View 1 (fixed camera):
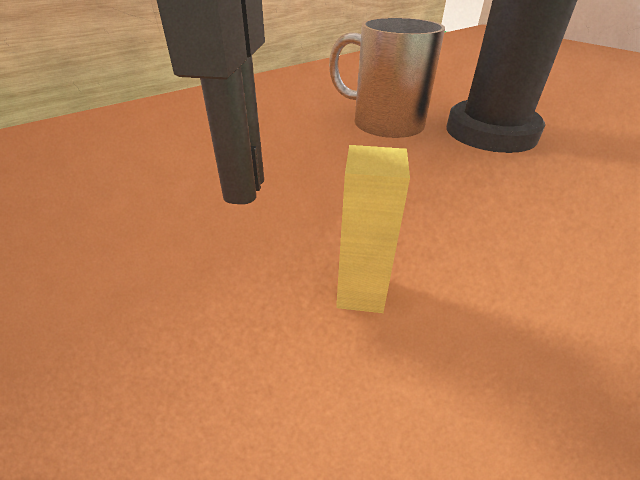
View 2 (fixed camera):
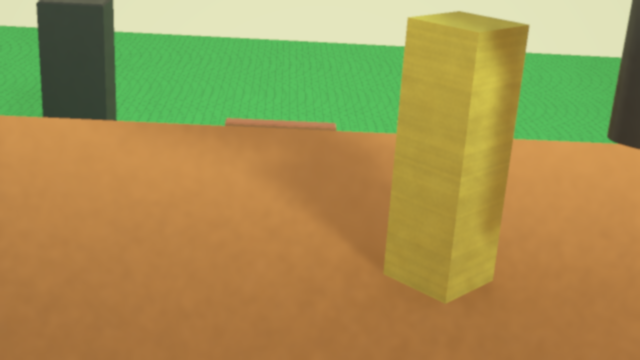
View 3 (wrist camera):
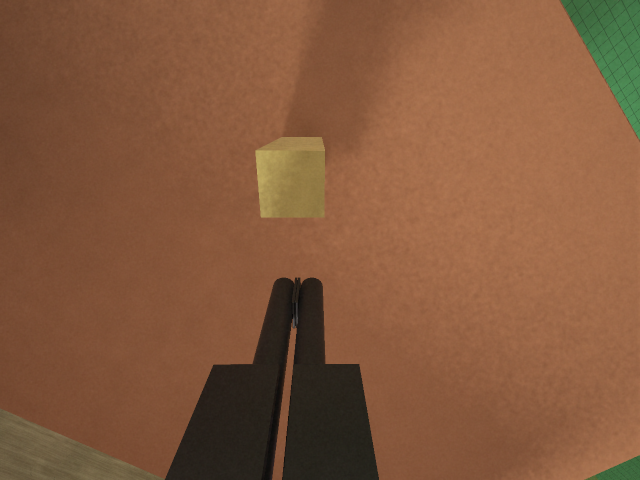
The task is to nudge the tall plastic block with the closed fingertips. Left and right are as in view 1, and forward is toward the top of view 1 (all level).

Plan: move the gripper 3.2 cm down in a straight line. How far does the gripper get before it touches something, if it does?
All the way
